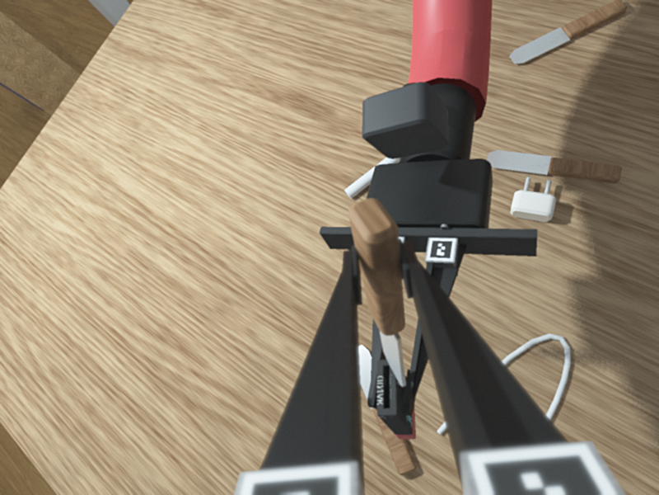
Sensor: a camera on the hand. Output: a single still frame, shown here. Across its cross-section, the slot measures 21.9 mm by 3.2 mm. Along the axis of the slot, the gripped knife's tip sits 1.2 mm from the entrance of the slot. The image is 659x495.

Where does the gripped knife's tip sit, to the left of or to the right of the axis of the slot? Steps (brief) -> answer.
Leading end at (395, 373), slot at (386, 386)
Gap along the axis ≈ 1.2 mm
Pushed straight in, it lands at (395, 374)
Its miss has a component of 10.3 px to the right
Scale that way ≈ 1.93 px/mm
Offset = 10.3 / 1.93 = 5.3 mm
So: right
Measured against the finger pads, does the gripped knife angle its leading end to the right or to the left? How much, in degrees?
0°
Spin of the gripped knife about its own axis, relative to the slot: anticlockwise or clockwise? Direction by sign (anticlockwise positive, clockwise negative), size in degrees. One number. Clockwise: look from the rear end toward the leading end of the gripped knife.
27
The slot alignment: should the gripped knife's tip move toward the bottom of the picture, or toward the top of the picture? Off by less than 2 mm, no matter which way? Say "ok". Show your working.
Leading end at (395, 373), slot at (386, 386)
Gap along the axis ≈ 1.2 mm
Pushed straight in, it lands at (395, 374)
Its miss has a component of 10.3 px toward the top of the picture
Scale that way ≈ 1.92 px/mm
Offset = 10.3 / 1.92 = 5.4 mm
So: down
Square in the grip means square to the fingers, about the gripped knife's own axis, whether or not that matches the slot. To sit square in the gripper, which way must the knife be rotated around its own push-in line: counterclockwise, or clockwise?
It must be rotated clockwise, by 20 degrees.
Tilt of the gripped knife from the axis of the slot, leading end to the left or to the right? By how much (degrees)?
10° left
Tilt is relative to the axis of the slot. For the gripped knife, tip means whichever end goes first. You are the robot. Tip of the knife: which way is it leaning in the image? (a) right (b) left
b
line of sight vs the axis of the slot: 24°
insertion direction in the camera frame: [0.35, 0.58, 0.74]
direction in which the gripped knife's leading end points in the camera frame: [0.18, 0.60, 0.78]
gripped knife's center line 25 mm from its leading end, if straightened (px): (382, 354)
